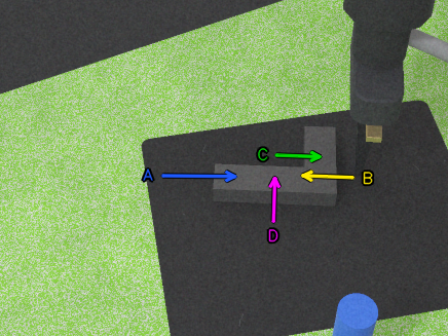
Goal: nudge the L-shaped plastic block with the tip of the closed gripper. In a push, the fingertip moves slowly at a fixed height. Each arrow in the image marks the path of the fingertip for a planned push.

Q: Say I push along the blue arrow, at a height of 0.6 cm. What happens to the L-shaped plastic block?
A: It slides along with almost no turn.

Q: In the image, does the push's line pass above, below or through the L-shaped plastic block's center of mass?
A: Through it

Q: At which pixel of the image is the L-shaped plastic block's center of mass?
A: (288, 174)

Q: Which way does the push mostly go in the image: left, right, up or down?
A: right

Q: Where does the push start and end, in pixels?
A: From (163, 175) to (234, 176)
